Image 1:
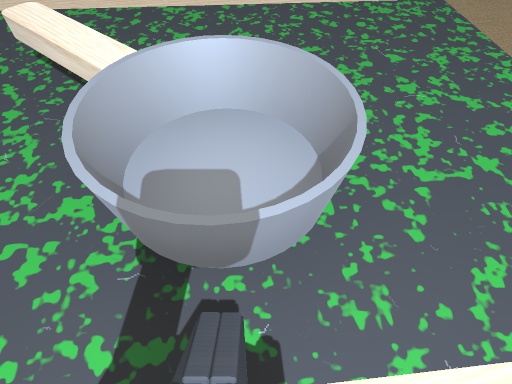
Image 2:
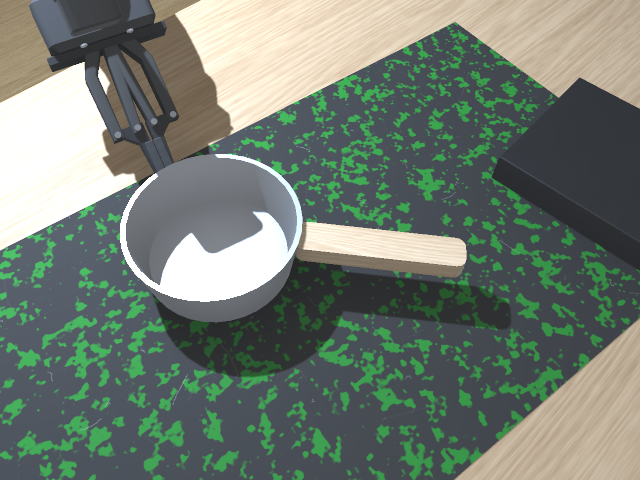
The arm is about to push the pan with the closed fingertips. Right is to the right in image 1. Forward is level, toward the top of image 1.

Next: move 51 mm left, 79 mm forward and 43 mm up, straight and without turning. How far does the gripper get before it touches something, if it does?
About 25 mm

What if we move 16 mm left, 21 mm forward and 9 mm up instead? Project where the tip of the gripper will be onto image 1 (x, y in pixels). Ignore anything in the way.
[178, 261]
